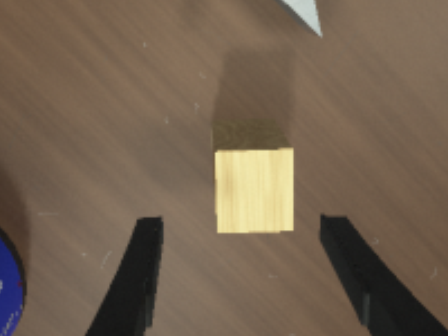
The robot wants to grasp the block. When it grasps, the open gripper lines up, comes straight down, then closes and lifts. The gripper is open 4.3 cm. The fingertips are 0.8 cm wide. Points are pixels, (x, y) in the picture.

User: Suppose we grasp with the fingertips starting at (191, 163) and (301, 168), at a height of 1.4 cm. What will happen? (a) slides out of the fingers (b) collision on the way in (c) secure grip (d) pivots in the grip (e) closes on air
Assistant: c
